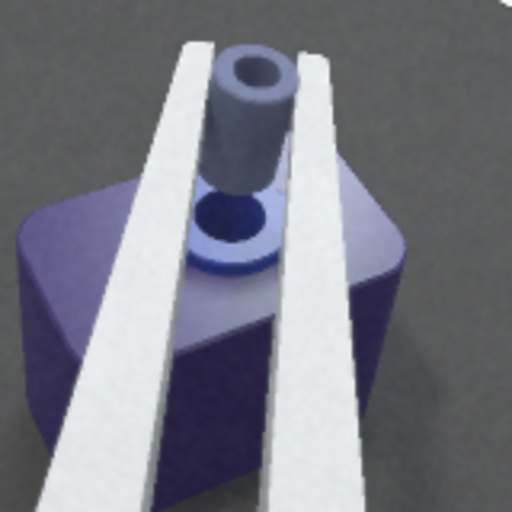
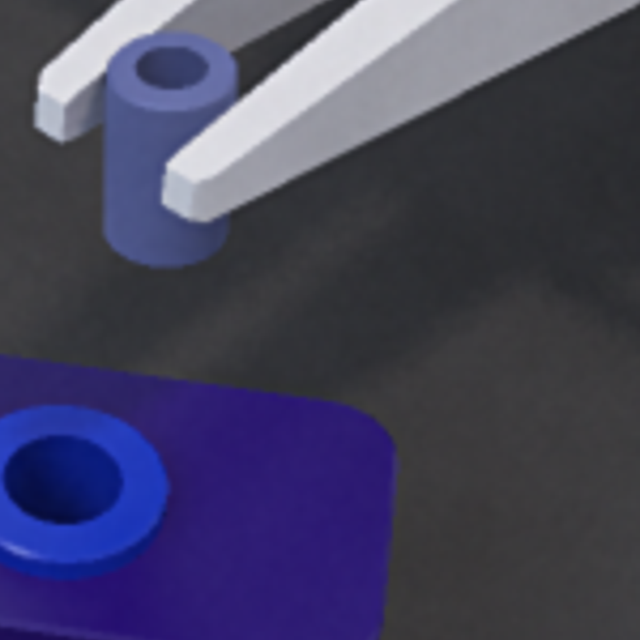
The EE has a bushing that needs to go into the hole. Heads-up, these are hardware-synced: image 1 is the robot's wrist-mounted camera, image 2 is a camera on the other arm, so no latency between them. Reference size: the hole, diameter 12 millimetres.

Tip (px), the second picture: (166, 226)
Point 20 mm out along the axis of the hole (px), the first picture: (239, 126)
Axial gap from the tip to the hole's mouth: 25 mm
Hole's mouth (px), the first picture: (230, 215)
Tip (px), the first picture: (235, 164)
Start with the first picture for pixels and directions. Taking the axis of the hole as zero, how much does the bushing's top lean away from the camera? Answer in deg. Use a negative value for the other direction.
0
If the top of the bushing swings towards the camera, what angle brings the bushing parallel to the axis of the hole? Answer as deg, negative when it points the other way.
0
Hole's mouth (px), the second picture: (62, 479)
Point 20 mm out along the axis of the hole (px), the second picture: (74, 335)
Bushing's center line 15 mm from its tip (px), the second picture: (170, 95)
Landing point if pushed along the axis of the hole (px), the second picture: (145, 408)
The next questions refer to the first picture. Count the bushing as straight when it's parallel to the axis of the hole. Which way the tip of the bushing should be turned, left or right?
It should be turned to the right.
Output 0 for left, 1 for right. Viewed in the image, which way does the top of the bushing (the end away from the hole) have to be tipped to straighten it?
0
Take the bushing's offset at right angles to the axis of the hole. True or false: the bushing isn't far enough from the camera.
True
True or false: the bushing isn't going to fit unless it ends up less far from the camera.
False
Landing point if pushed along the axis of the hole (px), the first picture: (223, 276)
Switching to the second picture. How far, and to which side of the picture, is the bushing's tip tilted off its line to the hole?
4° to the right
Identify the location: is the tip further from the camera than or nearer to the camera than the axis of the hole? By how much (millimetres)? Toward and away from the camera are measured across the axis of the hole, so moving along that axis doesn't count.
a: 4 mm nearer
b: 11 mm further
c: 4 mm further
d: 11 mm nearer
b
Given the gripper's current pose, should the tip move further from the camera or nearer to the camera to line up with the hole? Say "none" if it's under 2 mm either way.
Nearer
